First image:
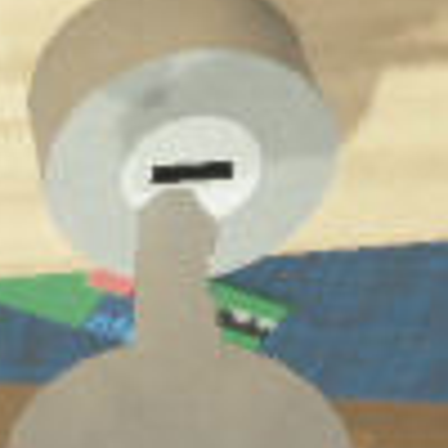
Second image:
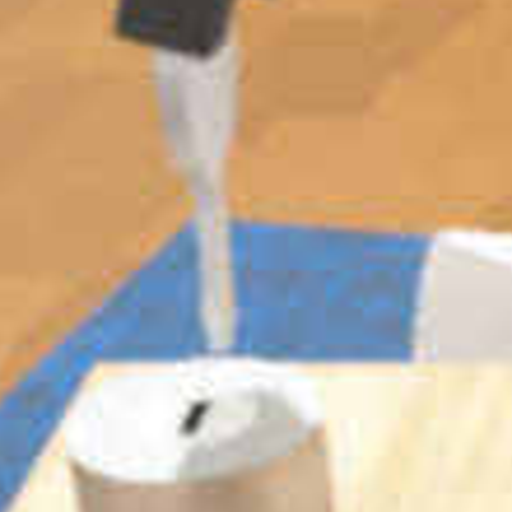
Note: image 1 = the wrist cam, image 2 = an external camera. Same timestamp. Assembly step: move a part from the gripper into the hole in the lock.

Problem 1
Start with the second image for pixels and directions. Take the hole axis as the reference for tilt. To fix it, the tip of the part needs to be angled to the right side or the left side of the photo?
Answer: It needs to be angled to the right side.
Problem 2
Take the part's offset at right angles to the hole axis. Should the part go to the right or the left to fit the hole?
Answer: It should go to the left.
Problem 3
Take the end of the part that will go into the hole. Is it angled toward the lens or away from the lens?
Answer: Toward the lens
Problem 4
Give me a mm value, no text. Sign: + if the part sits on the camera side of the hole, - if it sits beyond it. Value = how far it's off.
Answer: -2
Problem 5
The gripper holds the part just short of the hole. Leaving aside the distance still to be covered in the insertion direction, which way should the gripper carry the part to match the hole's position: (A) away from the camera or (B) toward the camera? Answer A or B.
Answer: B
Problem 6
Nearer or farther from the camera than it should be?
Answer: farther
